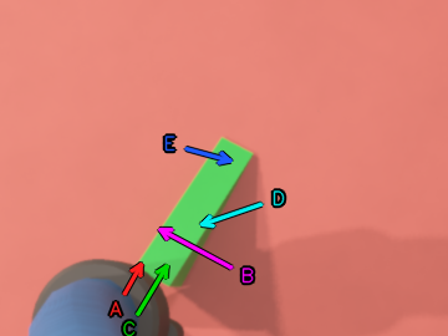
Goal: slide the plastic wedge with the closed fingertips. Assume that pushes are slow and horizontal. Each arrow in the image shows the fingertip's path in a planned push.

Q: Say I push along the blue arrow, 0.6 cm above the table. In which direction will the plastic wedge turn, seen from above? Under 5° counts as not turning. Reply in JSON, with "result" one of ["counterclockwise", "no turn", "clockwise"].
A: {"result": "clockwise"}
